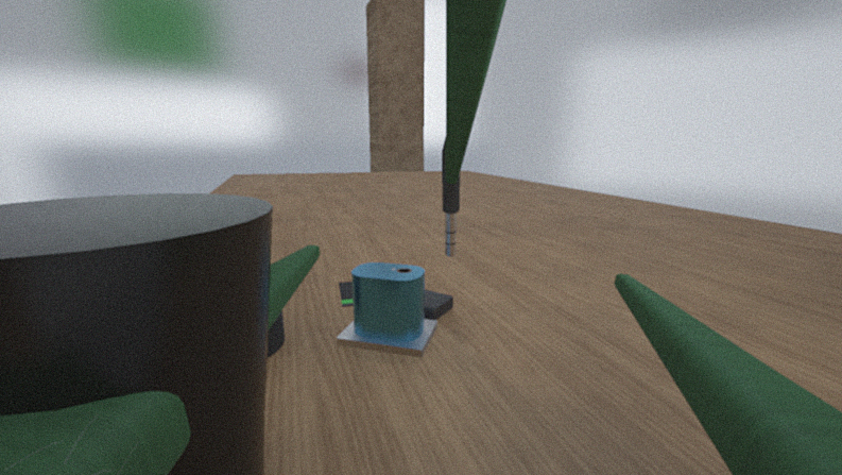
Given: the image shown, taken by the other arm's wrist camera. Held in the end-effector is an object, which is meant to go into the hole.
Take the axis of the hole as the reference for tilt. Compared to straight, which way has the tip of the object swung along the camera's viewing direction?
Away from the camera

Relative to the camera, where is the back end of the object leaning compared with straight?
Toward the camera

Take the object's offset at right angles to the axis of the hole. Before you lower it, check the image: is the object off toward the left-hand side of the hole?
No

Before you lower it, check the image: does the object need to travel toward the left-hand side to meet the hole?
Yes

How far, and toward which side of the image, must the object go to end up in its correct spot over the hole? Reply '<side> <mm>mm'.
left 25.8mm

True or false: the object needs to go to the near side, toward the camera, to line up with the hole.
True

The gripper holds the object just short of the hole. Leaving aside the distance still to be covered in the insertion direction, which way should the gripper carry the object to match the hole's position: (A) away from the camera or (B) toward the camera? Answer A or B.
B

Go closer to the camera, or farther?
Closer.

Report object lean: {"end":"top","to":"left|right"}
{"end":"top","to":"left"}
